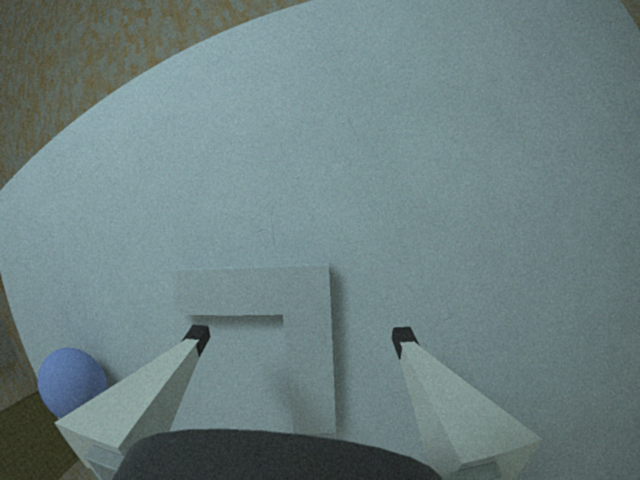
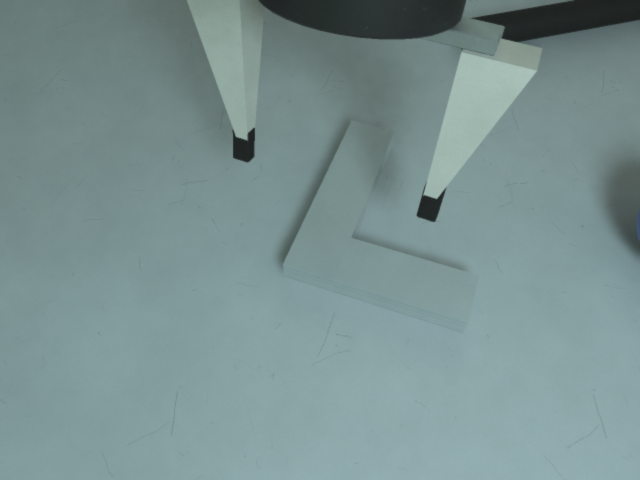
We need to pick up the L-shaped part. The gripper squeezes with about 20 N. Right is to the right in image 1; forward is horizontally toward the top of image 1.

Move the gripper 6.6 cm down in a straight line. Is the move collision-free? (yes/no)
no
